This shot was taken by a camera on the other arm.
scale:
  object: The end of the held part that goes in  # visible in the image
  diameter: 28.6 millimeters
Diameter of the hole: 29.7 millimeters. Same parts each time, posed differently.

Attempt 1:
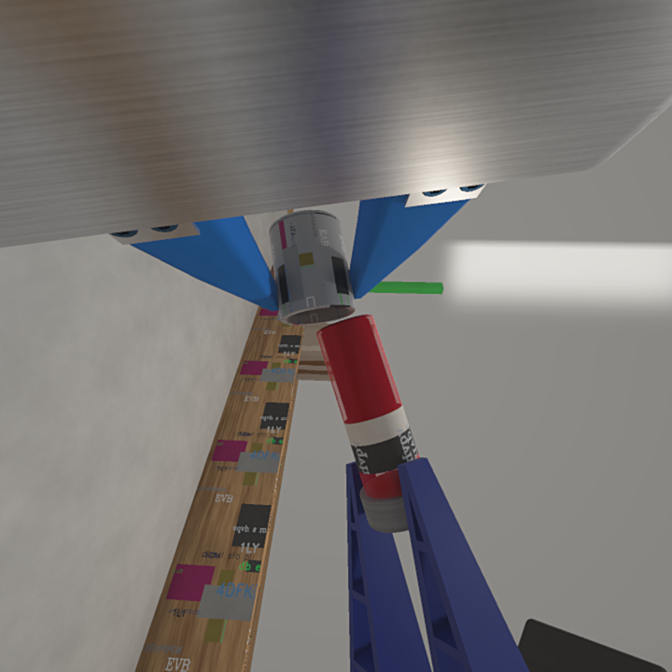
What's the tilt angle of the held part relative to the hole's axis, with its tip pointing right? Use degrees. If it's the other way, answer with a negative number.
-9
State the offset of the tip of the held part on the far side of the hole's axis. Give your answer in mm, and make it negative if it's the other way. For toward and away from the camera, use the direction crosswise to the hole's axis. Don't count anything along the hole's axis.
7.3
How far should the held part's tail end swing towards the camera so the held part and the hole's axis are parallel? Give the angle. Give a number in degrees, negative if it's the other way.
4
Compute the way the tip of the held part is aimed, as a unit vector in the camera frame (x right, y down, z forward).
[-0.30, -0.95, 0.09]
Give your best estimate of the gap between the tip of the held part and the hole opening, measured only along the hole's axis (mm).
3.6 mm

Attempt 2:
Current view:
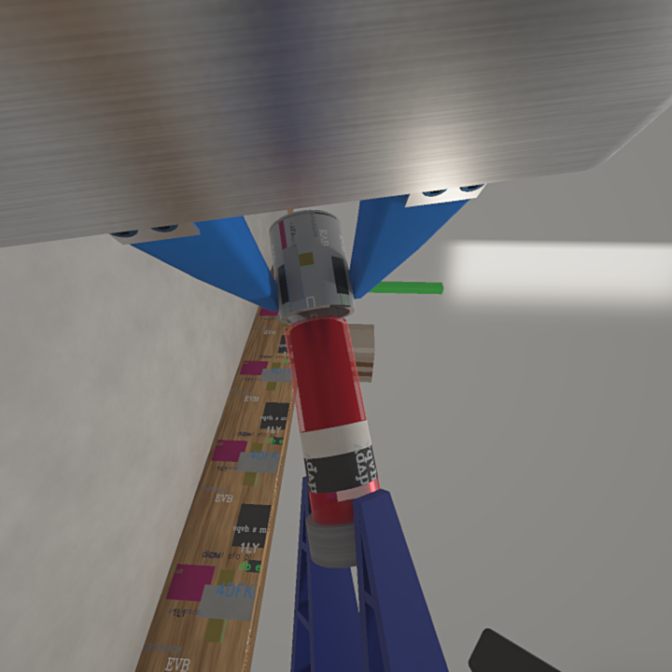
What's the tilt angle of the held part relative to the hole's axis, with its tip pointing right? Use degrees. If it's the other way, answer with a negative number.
-1
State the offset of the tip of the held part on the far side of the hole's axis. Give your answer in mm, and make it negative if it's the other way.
-2.0
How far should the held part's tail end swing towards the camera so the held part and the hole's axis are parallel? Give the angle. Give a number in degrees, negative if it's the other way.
-4
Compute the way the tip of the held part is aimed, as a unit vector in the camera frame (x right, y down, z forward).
[-0.18, -0.96, 0.23]
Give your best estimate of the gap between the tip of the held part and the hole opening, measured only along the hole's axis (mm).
4.3 mm

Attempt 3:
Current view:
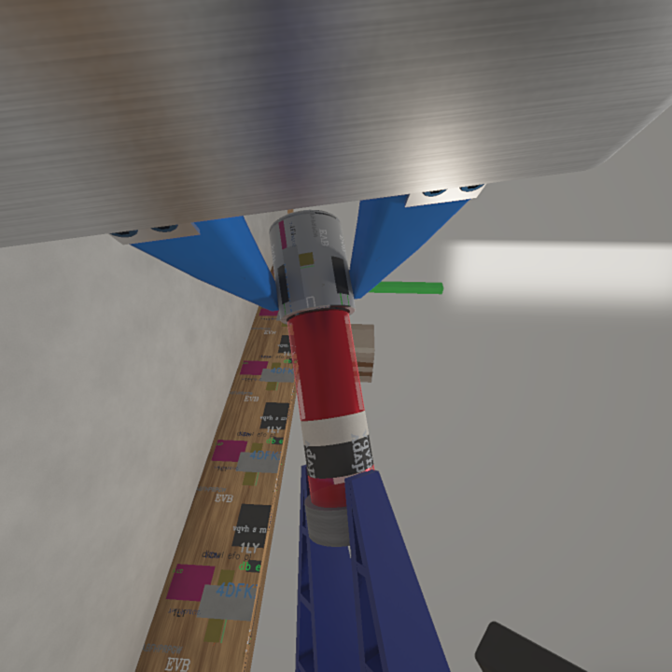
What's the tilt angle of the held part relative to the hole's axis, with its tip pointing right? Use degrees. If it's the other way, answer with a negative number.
0
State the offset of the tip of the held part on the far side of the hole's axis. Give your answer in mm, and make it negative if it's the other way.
0.1
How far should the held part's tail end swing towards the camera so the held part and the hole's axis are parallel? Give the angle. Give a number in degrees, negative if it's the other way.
0
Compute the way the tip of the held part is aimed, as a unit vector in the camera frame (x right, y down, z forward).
[-0.15, -0.98, 0.15]
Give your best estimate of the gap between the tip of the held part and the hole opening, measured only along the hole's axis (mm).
0.1 mm
